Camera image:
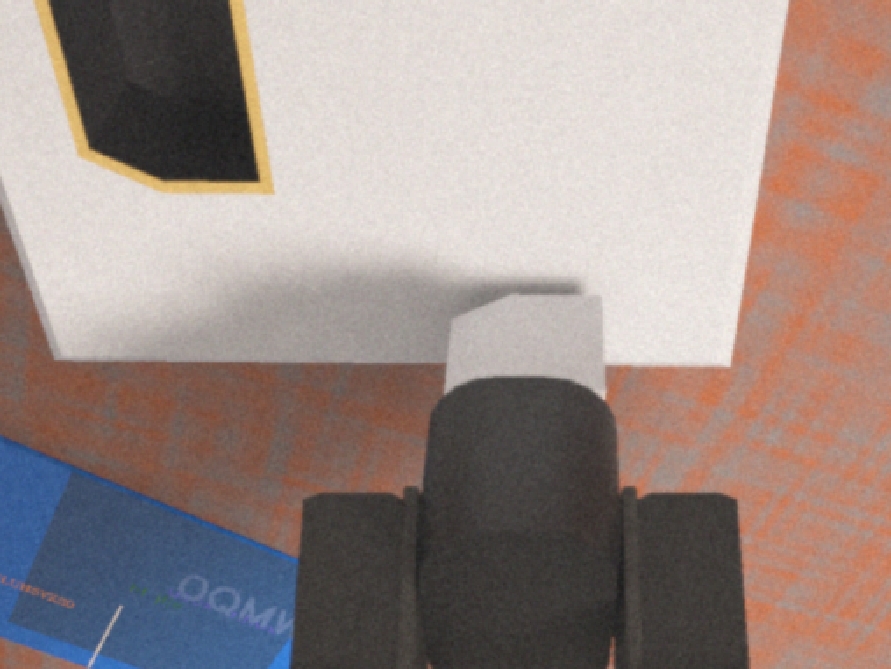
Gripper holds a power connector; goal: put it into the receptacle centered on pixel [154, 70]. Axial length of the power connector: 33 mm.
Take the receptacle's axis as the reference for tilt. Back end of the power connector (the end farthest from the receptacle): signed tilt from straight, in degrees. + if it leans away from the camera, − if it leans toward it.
4°
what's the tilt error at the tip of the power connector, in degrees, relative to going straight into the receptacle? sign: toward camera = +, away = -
+4°
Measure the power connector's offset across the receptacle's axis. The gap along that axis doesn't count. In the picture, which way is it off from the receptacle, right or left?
right
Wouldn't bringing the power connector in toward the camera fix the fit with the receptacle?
Yes
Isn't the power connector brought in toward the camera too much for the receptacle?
No
